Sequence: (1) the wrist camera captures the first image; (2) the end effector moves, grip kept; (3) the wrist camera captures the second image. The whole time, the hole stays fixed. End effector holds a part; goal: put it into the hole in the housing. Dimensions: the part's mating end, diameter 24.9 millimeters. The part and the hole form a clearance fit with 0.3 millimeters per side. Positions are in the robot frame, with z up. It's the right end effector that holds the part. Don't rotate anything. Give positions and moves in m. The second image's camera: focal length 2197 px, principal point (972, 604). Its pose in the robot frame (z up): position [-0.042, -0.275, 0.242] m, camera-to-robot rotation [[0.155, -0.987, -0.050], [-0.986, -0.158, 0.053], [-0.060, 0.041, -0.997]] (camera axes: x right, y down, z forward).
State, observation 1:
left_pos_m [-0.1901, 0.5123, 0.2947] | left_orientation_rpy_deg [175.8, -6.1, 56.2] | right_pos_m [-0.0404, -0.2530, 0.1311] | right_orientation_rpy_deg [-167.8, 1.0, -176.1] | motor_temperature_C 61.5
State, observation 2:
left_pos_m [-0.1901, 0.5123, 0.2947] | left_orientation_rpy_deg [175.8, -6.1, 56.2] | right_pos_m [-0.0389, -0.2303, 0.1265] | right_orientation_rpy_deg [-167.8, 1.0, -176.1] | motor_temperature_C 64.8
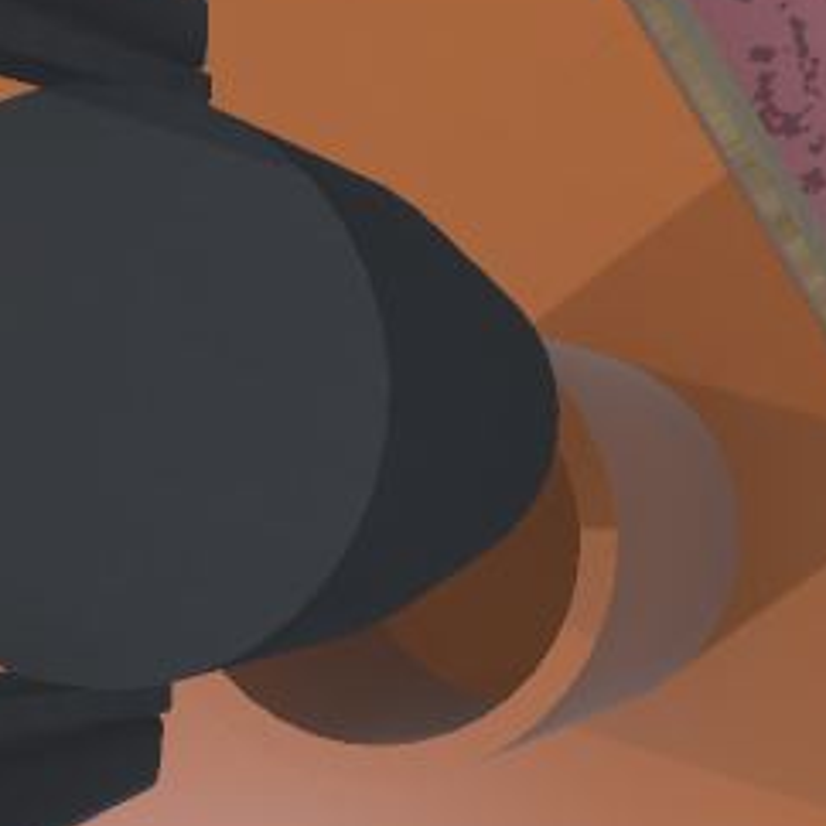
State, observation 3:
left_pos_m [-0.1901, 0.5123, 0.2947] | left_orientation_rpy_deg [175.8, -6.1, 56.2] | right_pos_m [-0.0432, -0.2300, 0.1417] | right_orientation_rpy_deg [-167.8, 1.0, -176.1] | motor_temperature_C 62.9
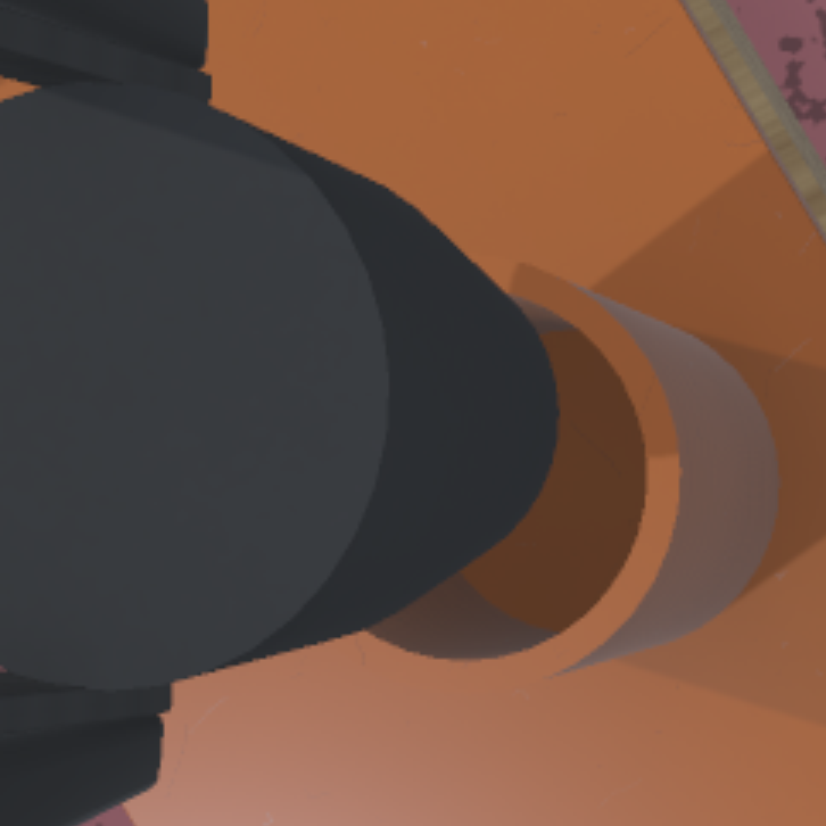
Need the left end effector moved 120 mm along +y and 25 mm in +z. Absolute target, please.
[-0.1901, 0.6323, 0.3197]
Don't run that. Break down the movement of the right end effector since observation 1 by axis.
[-0.0028, 0.0230, 0.0106]
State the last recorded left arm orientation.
[175.8, -6.1, 56.2]
